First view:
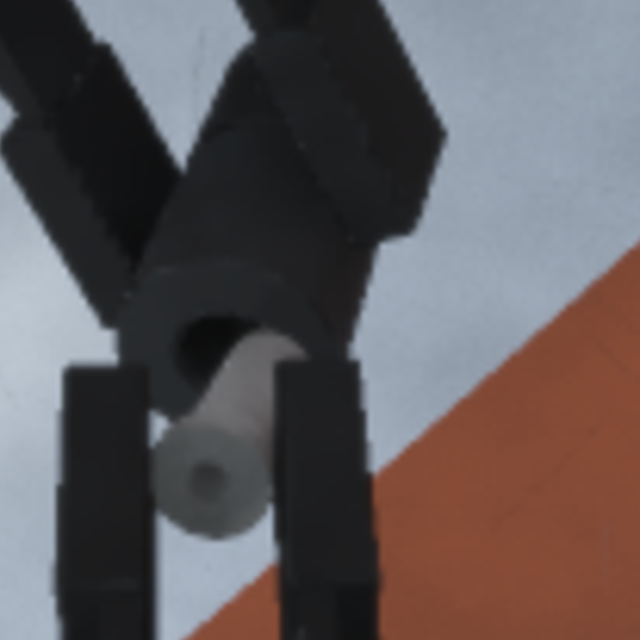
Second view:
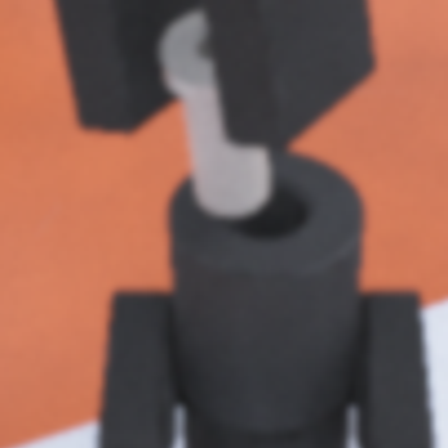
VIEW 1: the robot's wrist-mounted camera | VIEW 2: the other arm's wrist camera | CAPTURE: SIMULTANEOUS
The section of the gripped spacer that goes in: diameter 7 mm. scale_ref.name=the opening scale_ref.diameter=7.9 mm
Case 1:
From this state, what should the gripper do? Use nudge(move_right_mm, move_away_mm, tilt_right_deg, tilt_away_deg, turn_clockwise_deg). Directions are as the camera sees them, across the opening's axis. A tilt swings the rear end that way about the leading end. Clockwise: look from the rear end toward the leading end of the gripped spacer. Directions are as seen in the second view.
nudge(3.2, -2.0, 3, 12, 0)
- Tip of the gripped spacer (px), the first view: [269, 371]
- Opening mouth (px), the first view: [226, 357]
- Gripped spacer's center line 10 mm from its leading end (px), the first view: [238, 428]
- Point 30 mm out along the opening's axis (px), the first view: [133, 616]
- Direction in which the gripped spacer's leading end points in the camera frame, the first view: [0.25, -0.38, 0.89]
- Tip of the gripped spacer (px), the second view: [232, 186]
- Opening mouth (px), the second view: [266, 207]
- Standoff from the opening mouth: 0.9 mm
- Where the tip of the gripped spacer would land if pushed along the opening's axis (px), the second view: [232, 194]
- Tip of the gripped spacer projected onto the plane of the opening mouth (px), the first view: [272, 365]
